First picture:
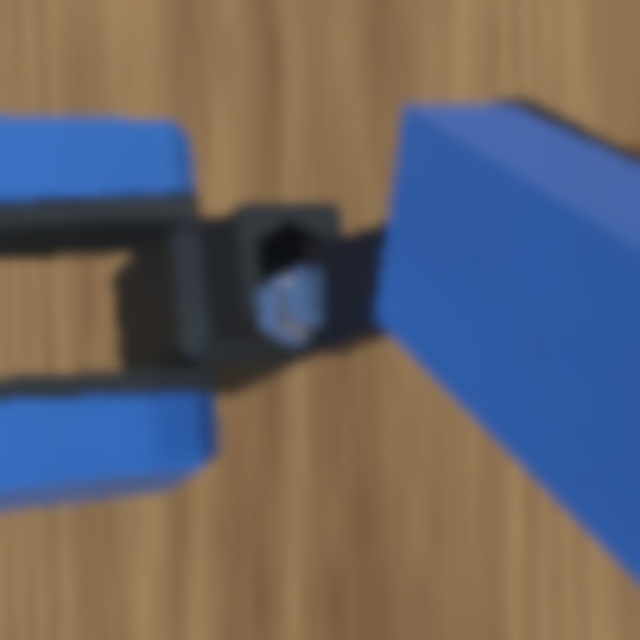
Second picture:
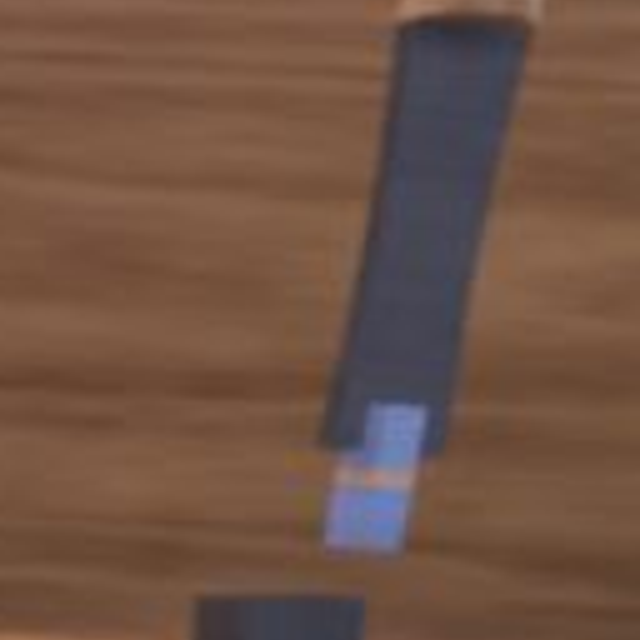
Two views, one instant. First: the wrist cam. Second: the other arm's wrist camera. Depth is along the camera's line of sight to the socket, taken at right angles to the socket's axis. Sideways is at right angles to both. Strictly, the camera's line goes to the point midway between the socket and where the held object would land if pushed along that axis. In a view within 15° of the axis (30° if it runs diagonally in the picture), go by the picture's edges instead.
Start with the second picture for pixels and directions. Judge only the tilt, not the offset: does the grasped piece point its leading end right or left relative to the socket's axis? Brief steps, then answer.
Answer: Leading end at [361, 547]
30 mm back along its center line: [454, 76]
If it were straight, that would be at [397, 77]
The difference has a component of 58.2 px right
At about 17.67 px/mm, that's 58.2 / 17.67 = 3.3 mm
Its tail end leans asin(3.3 / 30) = 6° that way, so its leading end points left
Answer: left
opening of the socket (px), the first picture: [293, 260]
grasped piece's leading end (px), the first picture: [289, 309]
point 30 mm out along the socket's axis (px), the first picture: [486, 144]
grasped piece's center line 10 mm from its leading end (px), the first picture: [344, 292]
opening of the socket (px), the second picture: [278, 596]
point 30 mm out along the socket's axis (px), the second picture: [311, 136]
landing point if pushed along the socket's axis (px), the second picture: [357, 596]
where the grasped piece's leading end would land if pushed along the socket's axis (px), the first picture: [271, 319]

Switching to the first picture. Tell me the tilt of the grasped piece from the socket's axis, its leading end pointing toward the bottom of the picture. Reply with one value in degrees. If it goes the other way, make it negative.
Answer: -4

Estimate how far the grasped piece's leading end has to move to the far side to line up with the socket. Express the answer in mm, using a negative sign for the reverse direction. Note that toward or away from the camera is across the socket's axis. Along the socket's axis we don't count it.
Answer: 3.8

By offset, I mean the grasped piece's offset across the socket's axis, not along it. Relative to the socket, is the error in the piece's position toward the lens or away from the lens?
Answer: Toward the lens
